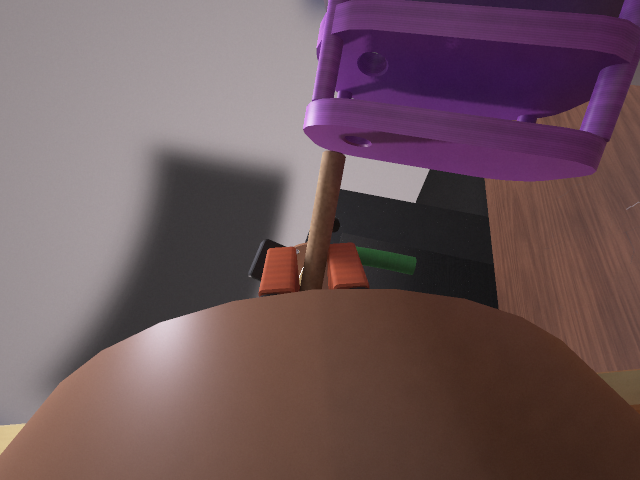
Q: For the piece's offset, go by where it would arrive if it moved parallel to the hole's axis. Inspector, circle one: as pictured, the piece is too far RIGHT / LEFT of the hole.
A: Left

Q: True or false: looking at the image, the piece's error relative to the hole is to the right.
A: False
